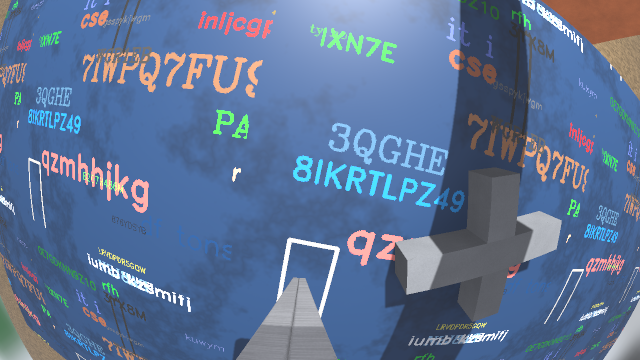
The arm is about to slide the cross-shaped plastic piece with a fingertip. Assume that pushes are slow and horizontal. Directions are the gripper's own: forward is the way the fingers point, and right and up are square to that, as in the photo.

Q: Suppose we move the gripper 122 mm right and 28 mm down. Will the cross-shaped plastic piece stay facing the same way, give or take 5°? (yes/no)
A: no

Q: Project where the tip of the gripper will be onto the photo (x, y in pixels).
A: (494, 305)

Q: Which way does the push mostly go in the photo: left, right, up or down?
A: right
